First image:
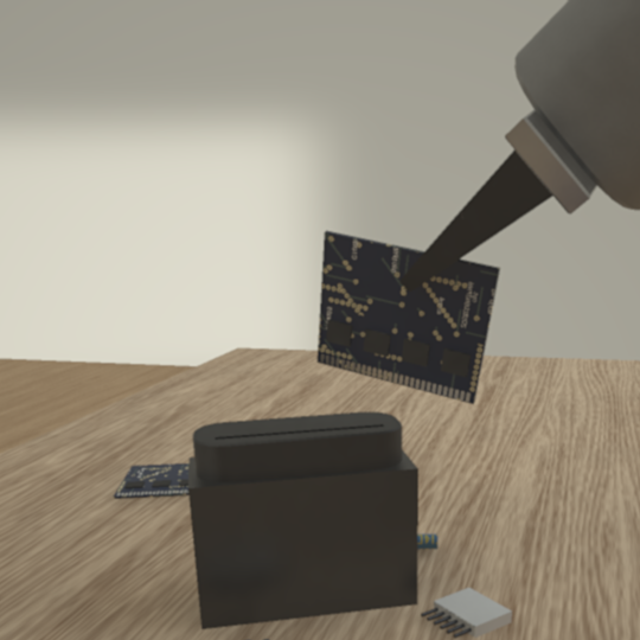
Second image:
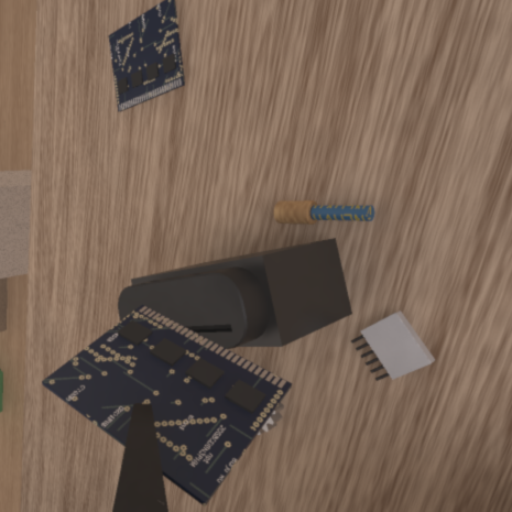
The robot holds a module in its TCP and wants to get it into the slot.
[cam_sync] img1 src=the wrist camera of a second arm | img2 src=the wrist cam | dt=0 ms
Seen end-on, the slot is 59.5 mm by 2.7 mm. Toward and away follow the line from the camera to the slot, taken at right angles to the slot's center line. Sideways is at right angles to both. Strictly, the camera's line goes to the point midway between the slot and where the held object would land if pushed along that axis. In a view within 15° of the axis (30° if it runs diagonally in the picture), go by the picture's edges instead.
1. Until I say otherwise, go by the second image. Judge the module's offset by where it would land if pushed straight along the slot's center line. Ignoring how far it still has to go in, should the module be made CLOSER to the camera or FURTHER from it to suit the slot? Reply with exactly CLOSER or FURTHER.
FURTHER

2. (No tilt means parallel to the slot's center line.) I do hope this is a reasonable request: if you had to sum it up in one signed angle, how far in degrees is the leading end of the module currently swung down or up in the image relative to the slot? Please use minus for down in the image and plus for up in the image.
+17°

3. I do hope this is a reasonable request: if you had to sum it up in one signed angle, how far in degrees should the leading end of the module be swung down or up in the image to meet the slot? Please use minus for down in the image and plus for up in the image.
-17°

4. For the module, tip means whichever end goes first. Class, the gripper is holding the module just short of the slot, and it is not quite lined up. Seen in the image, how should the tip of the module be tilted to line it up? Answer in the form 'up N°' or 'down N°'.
down 17°

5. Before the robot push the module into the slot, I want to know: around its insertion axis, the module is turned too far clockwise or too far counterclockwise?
Too far clockwise

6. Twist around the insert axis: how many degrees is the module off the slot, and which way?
33°, clockwise

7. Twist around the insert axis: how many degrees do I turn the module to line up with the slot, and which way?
33°, counterclockwise
